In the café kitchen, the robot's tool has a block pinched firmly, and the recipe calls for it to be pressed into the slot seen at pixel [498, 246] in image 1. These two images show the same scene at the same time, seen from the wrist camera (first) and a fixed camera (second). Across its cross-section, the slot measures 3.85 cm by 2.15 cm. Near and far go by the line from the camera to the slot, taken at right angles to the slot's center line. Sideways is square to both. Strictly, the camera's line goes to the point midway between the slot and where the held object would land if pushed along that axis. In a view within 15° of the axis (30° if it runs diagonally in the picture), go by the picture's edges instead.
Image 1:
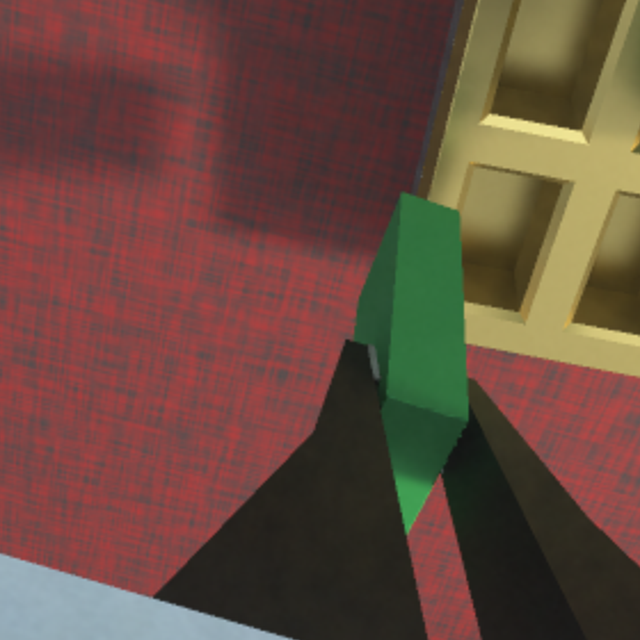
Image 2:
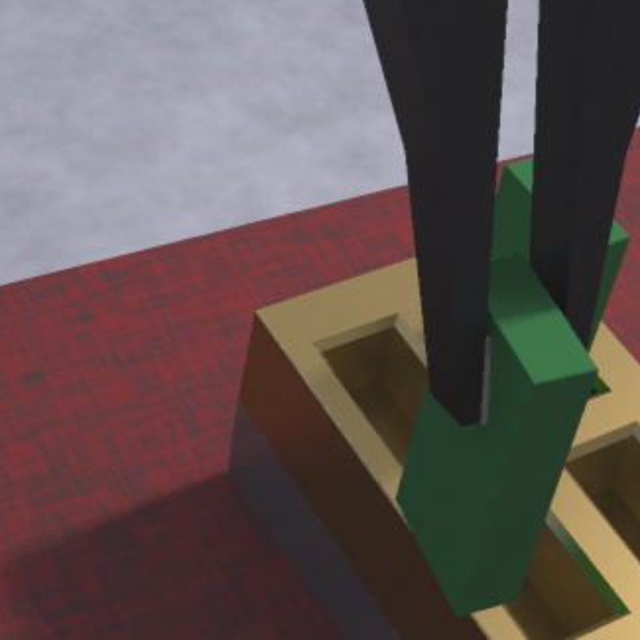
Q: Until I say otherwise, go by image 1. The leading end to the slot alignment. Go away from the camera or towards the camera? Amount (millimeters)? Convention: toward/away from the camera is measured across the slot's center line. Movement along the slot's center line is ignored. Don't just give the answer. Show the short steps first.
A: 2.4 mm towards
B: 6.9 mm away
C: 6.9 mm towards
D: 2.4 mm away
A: Image 1: leading end at [407, 255], slot at [498, 246]
Image 2: leading end at [454, 549], slot at [528, 558]
Let g be the gap along the axis, d the offset away from image 1's camera, and s the offset to the right in image 1
s ≈ -21.9 mm
In image 1 it looks -0.3 mm out along the axis: 0.51 g + 0.86 d + 0.08 s = -0.3
In image 2 it looks -4.3 mm out along the axis: 0.63 g - 0.31 d + 0.71 s = -4.3
Solving: g = 14.5 mm, d = -6.9 mm
Answer: B

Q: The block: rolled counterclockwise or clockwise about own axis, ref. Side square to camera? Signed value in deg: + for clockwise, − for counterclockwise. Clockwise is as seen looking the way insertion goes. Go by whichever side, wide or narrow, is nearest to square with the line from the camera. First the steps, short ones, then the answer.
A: Across its leading end, its midline runs from [379, 246] to [435, 264]
Square to the camera, that would run from [377, 253] to [437, 257]
So it's rolled about 17° clockwise
Answer: +17

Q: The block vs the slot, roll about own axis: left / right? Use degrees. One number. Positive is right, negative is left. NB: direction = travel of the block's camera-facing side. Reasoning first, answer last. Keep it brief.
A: Across its leading end, its midline runs from [379, 246] to [435, 264]
Matched to the slot, that would run from [378, 249] to [436, 261]
So it's rolled about 8° right
Answer: +8
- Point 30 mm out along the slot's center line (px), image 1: [506, 315]
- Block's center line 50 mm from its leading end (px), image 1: [399, 390]
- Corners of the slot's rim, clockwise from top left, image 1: [475, 170], [564, 187], [519, 316], [438, 300]
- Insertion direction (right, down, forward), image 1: [0.11, -0.52, 0.84]
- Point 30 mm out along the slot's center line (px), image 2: [559, 472]
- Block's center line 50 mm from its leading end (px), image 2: [503, 393]
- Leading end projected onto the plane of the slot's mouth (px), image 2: [440, 590]
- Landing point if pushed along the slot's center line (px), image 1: [409, 225]
